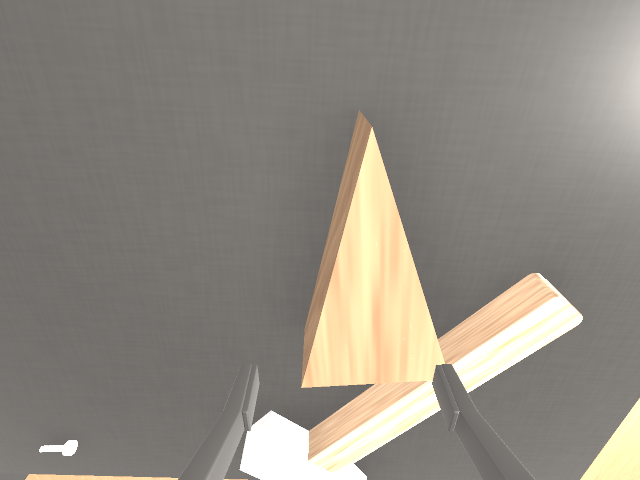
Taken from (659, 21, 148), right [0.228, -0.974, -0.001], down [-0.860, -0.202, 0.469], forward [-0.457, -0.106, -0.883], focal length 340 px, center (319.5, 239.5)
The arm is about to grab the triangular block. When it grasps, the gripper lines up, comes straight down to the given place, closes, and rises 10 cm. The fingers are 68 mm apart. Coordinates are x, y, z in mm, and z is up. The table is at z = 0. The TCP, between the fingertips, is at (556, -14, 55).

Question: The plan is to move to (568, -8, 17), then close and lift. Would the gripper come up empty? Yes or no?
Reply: Yes

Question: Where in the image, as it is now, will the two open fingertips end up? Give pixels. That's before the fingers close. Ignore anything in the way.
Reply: (262, 287) and (407, 287)

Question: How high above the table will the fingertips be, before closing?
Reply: 17 mm

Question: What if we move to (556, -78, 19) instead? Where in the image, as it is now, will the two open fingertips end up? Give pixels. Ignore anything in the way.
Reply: (397, 334) and (532, 335)

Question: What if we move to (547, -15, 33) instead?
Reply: (266, 347) and (414, 347)

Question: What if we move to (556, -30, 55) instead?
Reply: (298, 380) and (471, 380)

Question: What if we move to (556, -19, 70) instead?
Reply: (267, 410) and (460, 410)

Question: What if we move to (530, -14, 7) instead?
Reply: (265, 334) and (389, 334)

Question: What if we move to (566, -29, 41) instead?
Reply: (304, 334) and (467, 334)

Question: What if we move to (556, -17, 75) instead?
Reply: (260, 422) and (460, 422)

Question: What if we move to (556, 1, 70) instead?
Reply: (210, 400) and (406, 400)
